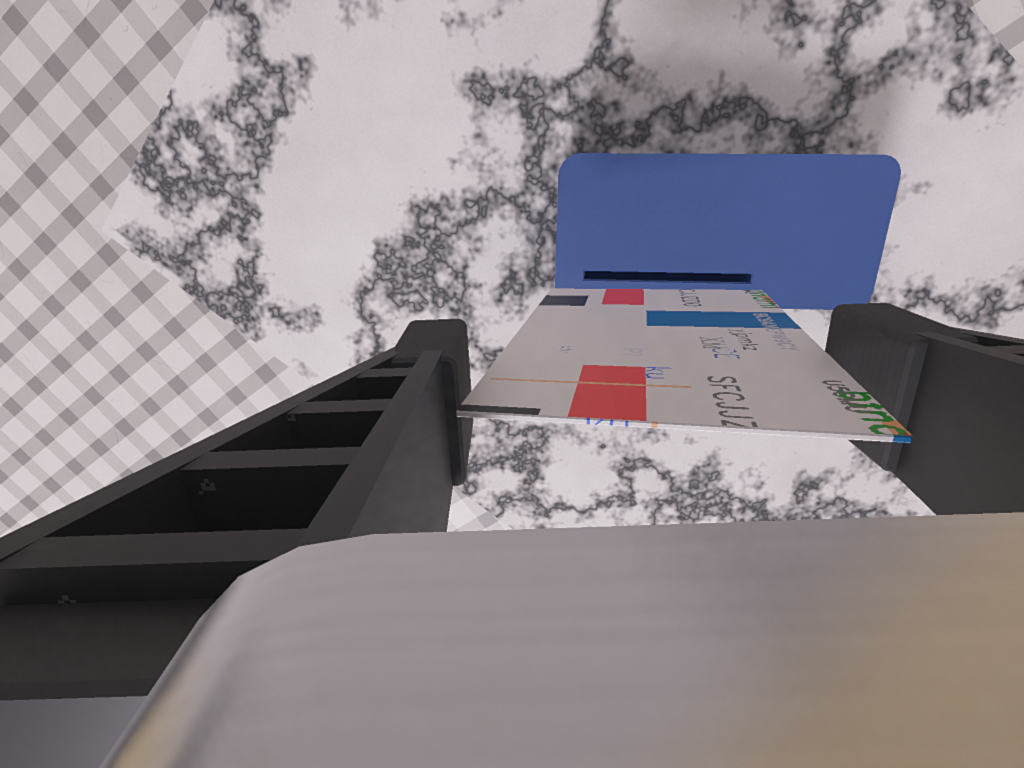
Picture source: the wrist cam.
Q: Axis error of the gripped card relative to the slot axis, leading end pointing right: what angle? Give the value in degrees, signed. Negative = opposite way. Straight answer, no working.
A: 8

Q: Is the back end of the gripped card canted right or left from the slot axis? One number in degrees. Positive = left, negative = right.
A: 8

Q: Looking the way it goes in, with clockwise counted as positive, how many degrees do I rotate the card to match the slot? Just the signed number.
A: +2

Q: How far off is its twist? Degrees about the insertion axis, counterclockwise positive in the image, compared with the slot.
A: +2

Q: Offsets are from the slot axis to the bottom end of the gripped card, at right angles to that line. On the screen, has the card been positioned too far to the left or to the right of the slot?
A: It has been positioned too far to the left.

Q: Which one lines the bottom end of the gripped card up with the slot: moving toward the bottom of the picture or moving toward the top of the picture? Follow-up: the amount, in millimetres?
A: 3.6 mm down

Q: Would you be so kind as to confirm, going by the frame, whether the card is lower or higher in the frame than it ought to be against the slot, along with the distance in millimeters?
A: Higher, 3.6 mm

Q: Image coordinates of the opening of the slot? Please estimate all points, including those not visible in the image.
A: [667, 276]

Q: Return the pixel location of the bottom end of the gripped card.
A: [652, 290]

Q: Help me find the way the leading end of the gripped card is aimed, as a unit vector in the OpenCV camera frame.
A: [0.21, -0.35, 0.91]

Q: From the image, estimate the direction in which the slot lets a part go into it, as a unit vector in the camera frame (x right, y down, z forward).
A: [0.07, -0.35, 0.93]

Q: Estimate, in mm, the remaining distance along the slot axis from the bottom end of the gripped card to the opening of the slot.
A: Hard to tell when looking along the axis: about 40 to 61 mm. A look from the side would settle it.

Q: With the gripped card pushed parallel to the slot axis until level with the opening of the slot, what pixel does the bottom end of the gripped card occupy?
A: [631, 265]
